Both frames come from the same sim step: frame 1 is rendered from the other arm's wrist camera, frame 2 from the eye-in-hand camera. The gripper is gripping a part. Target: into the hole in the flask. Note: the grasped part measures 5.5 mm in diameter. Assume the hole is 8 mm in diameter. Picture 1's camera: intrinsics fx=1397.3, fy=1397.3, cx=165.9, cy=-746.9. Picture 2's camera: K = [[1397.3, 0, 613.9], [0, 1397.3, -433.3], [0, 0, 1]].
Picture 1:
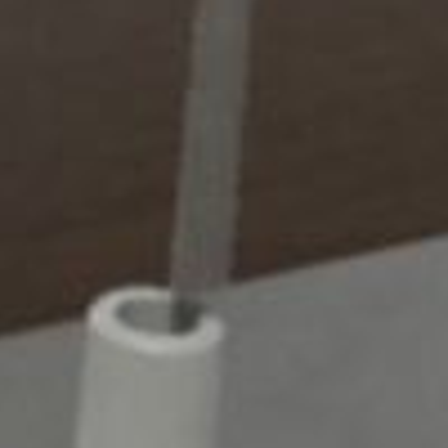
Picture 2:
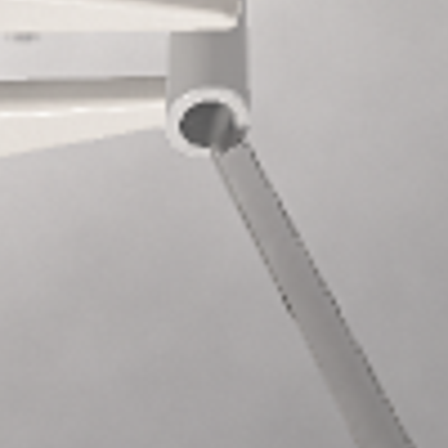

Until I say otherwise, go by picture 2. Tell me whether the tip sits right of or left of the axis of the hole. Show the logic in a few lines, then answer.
Tip at (227, 145), hole at (207, 124)
Gap along the axis ≈ 1.0 mm
Pushed straight in, it lands at (227, 141)
Its miss has a component of 19.8 px right
Scale that way ≈ 7.07 px/mm
Offset = 19.8 / 7.07 = 2.8 mm
Answer: right
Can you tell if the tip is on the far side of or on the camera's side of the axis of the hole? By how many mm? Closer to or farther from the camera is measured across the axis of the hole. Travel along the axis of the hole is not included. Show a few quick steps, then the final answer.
Picture 2: tip at (227, 145), hole at (207, 124)
Picture 1: tip at (197, 297), hole at (156, 316)
Let g be the gap along the axis, d the offset away from picture 2's camera, and s the offset to the right in picture 2
s ≈ 2.8 mm
In picture 2 it looks 3.3 mm out along the axis: 0.6 g + 0.8 d - 0.01 s = 3.3
In picture 1 it looks 1.8 mm out along the axis: 0.94 g - 0.02 d + 0.35 s = 1.8
Solving: g = 0.9 mm, d = 3.5 mm
Answer: far side, 3.5 mm
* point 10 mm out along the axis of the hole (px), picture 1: (167, 190)
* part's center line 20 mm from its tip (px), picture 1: (220, 52)
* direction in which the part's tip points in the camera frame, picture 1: [-0.13, 0.82, -0.55]
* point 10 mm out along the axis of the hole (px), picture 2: (207, 169)
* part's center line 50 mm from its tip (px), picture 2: (359, 396)
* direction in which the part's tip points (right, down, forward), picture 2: [-0.54, -0.27, 0.80]
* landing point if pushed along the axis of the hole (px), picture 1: (196, 309)
